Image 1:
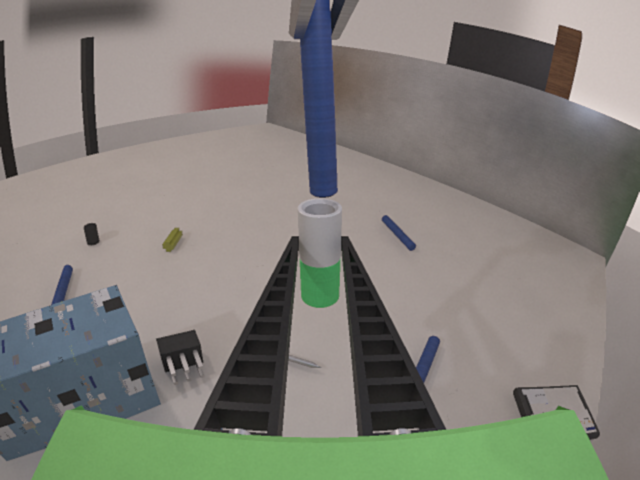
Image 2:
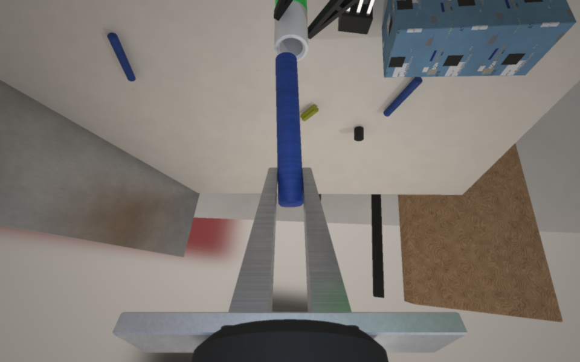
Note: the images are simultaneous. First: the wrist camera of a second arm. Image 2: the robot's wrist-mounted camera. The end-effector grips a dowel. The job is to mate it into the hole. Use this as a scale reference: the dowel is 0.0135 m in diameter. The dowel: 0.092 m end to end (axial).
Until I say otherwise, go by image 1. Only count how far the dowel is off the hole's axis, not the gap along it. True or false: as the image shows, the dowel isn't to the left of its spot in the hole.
True
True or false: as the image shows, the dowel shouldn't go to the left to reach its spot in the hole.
False
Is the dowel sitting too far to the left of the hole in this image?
No
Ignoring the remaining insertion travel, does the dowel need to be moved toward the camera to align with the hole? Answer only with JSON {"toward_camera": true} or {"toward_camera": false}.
{"toward_camera": true}
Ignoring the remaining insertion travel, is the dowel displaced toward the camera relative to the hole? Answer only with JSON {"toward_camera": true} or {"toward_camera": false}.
{"toward_camera": false}
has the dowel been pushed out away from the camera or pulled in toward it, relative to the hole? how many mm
pushed out away from the camera, 3 mm
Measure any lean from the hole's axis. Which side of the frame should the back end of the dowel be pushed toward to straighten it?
Right
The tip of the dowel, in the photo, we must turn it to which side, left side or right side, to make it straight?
left
